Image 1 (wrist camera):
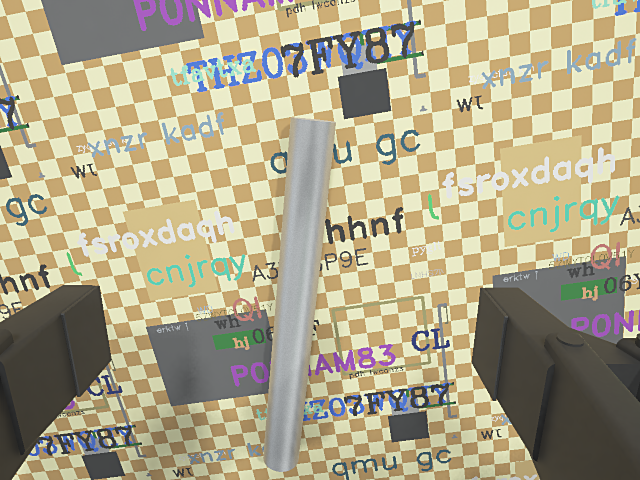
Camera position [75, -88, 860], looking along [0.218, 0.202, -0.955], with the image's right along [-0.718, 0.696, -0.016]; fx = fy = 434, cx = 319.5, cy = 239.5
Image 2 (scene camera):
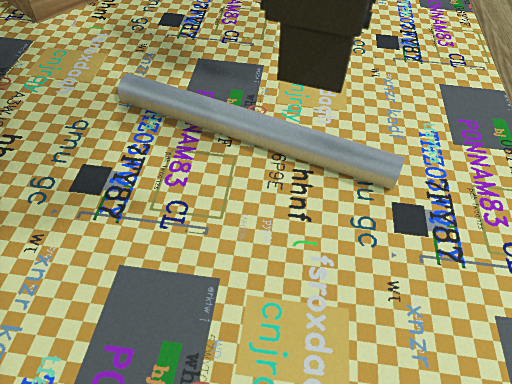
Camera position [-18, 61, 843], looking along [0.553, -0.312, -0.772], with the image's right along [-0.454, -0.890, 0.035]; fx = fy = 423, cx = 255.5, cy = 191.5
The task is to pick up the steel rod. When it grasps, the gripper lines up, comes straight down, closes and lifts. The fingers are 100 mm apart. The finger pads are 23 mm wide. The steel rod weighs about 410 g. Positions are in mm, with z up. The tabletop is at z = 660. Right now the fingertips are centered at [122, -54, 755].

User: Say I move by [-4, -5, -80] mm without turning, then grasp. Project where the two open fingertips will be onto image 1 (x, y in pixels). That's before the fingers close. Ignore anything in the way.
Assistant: [189, 224] and [415, 224]

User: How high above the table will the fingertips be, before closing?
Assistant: 15 mm

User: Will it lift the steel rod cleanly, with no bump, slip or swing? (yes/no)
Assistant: no
